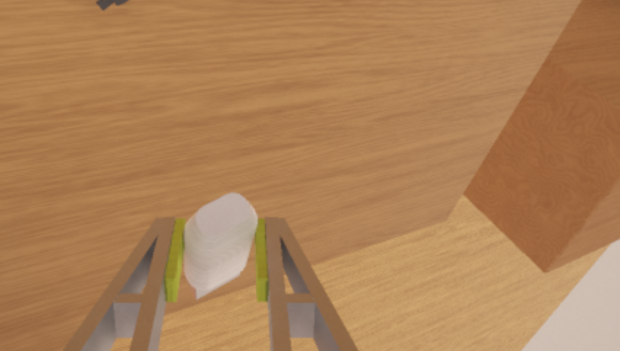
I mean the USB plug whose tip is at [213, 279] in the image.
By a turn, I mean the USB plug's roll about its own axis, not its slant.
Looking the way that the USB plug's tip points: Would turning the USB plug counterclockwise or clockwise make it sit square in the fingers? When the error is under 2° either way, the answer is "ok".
clockwise
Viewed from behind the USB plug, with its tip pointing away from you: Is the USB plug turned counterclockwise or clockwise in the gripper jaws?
counterclockwise
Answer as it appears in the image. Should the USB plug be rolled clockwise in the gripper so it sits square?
yes
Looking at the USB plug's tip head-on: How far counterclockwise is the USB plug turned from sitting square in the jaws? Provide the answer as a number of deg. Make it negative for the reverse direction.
-30.5
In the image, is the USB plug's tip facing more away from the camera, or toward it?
away
